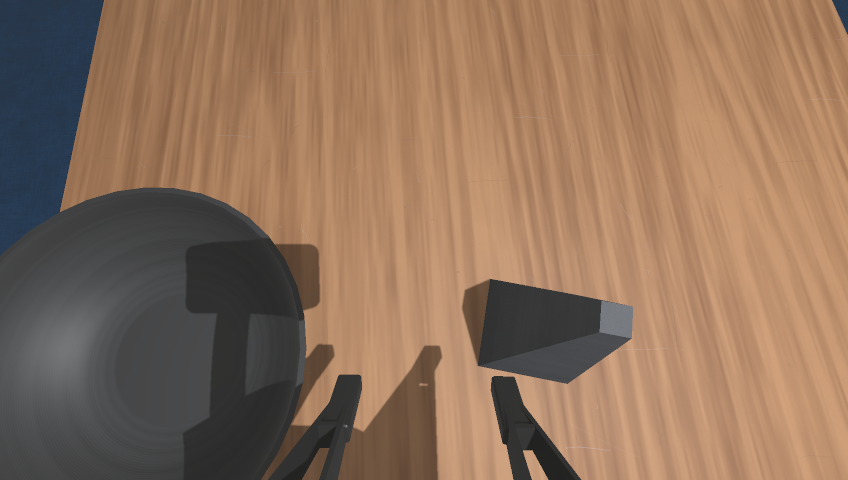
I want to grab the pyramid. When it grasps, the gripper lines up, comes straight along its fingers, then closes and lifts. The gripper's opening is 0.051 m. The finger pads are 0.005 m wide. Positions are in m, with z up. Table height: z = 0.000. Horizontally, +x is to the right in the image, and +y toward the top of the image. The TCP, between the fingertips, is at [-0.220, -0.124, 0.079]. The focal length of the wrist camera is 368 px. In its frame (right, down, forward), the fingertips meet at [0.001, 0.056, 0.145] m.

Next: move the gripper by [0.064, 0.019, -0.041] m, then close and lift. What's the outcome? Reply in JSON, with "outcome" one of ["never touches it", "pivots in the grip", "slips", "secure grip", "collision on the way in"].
{"outcome": "secure grip"}

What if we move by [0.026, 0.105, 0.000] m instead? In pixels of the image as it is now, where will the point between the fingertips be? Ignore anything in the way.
[482, 144]

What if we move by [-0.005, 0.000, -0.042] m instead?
[415, 373]

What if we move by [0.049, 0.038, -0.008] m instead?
[536, 290]

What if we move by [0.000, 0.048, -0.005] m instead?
[425, 264]

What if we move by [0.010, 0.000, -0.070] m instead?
[443, 369]

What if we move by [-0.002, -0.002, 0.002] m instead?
[420, 389]
